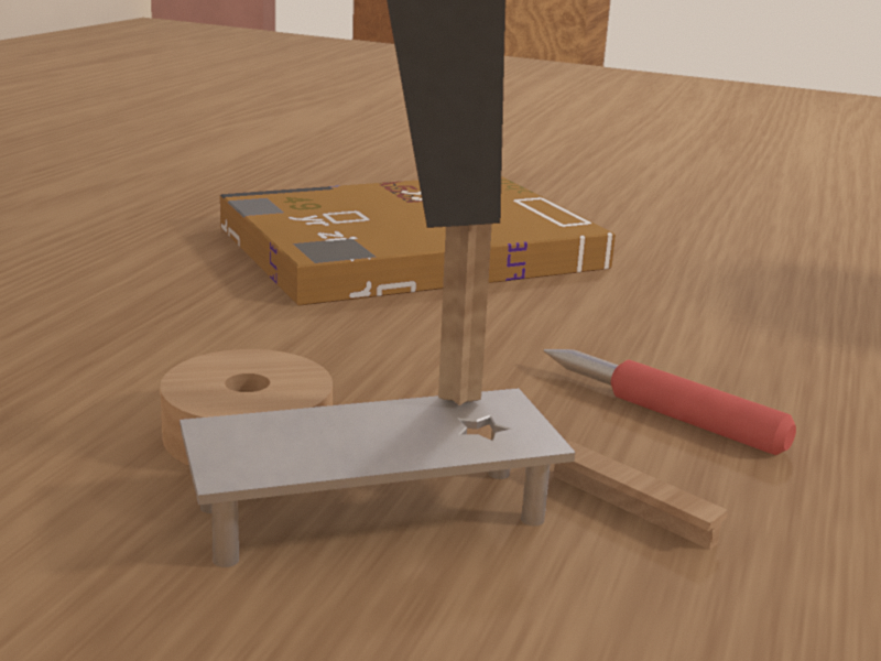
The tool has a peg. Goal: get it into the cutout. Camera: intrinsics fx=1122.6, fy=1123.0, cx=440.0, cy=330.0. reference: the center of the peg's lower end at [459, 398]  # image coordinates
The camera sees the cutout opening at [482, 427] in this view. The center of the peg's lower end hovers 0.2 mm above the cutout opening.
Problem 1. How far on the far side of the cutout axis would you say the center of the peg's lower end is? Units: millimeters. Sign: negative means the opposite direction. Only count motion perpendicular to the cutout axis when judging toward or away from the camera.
13.2
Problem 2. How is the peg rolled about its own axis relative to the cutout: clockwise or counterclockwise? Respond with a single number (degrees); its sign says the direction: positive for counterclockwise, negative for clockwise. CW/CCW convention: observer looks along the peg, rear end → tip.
-19
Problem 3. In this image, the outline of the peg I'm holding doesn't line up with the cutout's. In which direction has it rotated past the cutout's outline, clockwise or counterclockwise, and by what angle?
Clockwise, 19°.
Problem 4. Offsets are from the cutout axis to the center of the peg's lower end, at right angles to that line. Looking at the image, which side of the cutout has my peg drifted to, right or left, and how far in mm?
Left, 5.4 mm
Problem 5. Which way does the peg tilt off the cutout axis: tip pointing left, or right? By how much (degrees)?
right, 1°
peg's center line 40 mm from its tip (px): [468, 225]
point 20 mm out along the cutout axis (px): [489, 340]
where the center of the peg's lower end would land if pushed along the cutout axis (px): [459, 398]
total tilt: 1°
